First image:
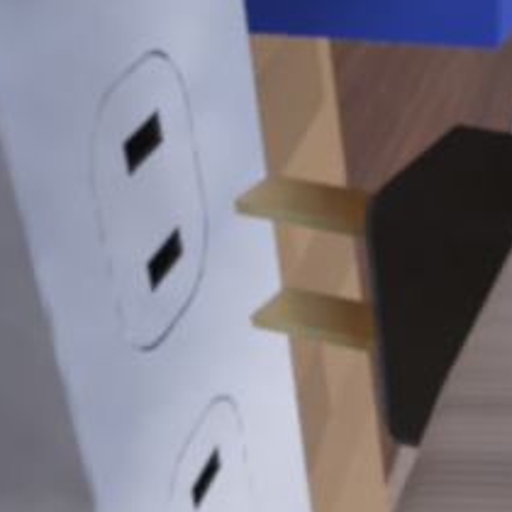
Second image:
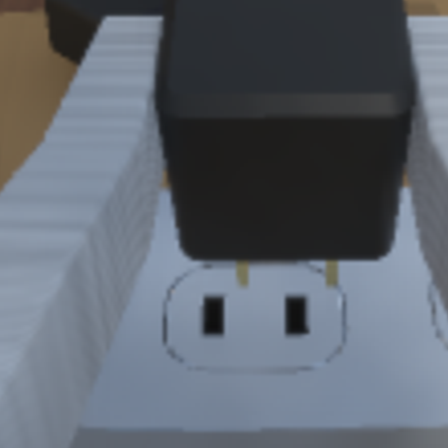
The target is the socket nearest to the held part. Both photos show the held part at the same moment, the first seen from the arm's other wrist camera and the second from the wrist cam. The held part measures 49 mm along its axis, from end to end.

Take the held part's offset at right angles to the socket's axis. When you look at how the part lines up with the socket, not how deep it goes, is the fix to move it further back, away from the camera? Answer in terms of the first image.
No
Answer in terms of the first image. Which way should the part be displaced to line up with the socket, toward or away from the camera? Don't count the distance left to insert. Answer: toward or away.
toward
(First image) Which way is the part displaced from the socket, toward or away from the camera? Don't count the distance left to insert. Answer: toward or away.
away
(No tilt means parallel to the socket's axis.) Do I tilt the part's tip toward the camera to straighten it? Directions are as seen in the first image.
Yes.
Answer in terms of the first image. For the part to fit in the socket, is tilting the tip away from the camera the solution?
No
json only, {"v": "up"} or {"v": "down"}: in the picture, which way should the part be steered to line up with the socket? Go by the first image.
{"v": "up"}
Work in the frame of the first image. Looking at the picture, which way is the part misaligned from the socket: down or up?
Down
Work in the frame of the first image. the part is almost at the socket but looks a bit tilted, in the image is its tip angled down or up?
its tip is angled up.
